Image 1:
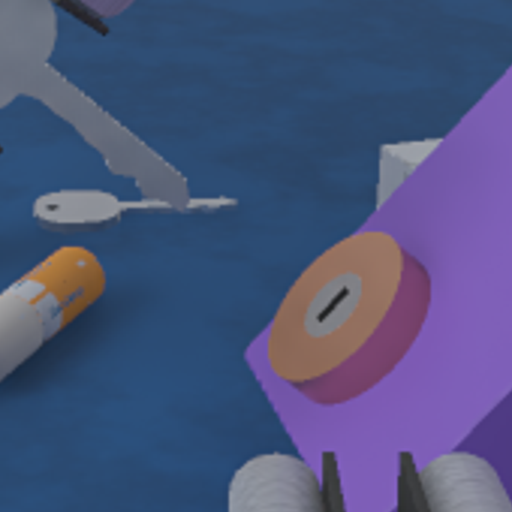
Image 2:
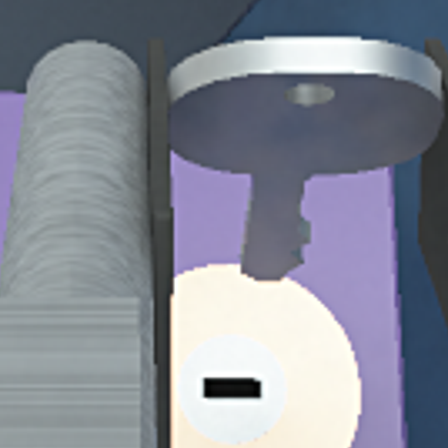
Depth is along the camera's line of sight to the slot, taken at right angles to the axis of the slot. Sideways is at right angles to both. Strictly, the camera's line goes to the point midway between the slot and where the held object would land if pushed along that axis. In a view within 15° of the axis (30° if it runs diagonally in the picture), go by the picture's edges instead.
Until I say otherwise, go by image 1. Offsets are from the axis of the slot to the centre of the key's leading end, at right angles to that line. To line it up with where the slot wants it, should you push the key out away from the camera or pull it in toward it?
Push out
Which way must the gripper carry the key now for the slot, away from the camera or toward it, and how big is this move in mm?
Away from the camera, 2.5 mm.
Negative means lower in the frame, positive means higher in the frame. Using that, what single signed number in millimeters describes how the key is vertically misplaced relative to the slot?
-2.8 mm
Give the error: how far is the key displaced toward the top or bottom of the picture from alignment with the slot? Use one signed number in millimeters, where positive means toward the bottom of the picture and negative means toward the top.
+2.8 mm
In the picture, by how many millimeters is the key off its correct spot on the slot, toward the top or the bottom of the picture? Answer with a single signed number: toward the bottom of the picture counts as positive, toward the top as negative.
+2.8 mm
